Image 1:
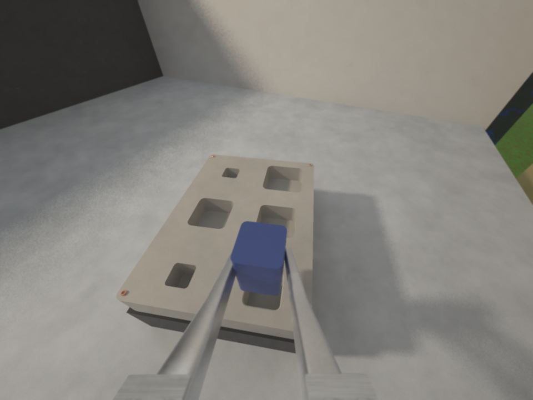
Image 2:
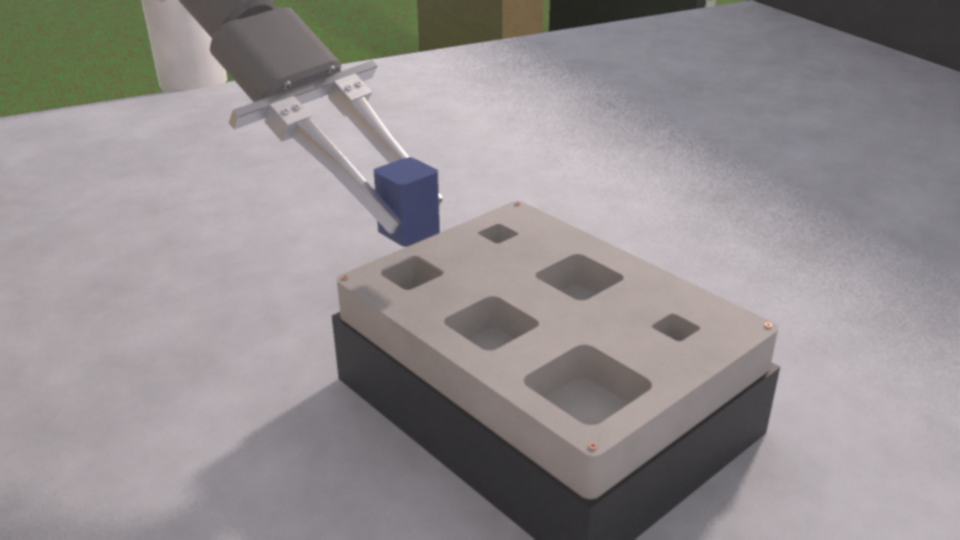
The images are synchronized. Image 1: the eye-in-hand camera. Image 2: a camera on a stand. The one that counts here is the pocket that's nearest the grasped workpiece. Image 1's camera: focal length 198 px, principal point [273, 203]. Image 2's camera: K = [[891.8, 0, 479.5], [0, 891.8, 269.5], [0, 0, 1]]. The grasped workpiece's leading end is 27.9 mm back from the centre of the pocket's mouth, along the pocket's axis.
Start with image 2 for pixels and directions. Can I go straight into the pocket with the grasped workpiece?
Yes. It's lined up and straight, so slide it straight in.
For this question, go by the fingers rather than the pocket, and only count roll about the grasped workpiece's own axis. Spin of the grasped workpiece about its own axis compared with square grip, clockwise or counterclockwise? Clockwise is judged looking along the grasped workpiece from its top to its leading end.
Clockwise
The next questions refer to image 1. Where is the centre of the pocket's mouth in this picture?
[263, 288]
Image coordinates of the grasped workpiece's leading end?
[262, 272]
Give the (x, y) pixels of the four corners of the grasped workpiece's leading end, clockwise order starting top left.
[248, 252], [284, 257], [280, 296], [238, 290]
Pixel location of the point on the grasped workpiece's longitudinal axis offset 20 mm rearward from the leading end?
[261, 259]
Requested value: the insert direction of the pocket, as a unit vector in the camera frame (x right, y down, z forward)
[-0.01, 0.69, 0.72]
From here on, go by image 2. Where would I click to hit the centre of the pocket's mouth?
[411, 272]
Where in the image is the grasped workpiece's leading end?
[408, 231]
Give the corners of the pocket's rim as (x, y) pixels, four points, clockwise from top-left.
[377, 271], [415, 254], [445, 273], [407, 290]
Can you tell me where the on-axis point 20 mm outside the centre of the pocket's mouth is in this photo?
[409, 243]
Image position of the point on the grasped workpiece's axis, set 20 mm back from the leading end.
[407, 200]
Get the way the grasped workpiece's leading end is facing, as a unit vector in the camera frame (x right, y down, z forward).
[0.01, 0.86, 0.52]
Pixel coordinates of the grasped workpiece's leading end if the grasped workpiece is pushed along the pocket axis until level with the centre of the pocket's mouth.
[411, 272]
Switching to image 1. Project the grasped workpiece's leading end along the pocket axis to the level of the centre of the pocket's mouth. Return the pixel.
[263, 288]
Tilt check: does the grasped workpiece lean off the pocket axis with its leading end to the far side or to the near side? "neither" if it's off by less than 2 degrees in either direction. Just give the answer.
neither
